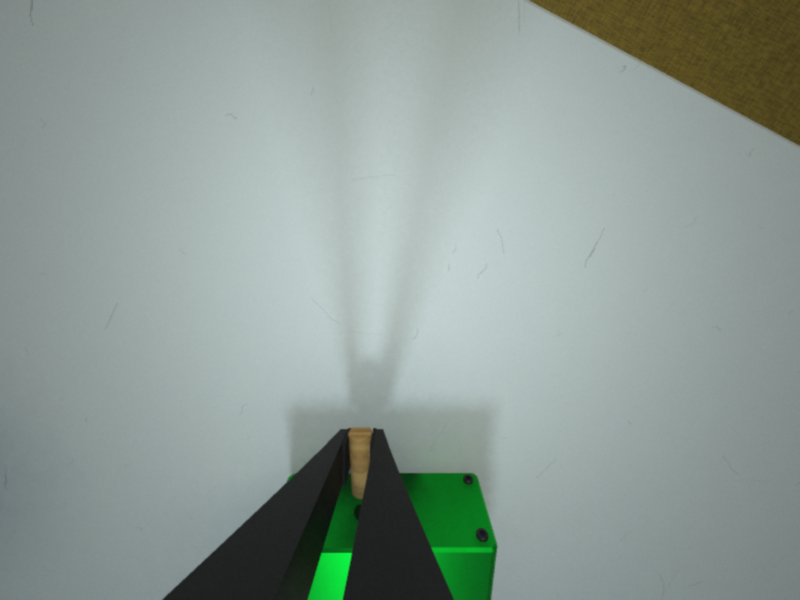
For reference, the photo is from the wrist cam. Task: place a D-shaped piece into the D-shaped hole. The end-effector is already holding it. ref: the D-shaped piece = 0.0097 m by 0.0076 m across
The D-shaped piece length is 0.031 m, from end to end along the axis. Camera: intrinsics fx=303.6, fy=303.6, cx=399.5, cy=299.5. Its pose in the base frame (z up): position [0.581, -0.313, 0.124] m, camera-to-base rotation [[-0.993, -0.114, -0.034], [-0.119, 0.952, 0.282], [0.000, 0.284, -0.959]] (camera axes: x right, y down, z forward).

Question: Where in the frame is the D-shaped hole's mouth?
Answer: (365, 510)

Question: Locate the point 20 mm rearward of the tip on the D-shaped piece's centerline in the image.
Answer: (361, 453)

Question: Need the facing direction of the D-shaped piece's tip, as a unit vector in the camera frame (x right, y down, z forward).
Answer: [0.00, 0.96, 0.28]

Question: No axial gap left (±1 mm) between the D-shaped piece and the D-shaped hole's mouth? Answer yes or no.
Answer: No

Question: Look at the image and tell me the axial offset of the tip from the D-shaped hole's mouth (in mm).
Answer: 8.1

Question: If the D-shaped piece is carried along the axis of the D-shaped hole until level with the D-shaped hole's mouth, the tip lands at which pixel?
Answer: (363, 503)

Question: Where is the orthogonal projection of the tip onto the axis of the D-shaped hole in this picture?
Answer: (365, 496)

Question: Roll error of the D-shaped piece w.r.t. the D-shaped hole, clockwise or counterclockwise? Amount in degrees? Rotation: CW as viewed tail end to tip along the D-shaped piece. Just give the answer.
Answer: 0°

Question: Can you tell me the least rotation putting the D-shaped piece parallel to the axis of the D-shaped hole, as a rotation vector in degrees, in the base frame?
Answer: [0, 0, 0]

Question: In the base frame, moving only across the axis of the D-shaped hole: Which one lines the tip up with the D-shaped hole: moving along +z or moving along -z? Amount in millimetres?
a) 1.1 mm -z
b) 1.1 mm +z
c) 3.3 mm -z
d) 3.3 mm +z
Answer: d

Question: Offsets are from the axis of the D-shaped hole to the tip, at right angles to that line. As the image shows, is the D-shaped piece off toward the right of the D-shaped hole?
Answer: No

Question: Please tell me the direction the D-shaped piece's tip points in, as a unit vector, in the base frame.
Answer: [-0.12, 0.99, 0.00]

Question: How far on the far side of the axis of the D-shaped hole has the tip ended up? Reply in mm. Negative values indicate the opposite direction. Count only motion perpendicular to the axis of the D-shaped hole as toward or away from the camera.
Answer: 3.5

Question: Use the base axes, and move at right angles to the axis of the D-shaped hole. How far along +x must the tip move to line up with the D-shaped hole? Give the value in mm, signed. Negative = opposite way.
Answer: -1.3
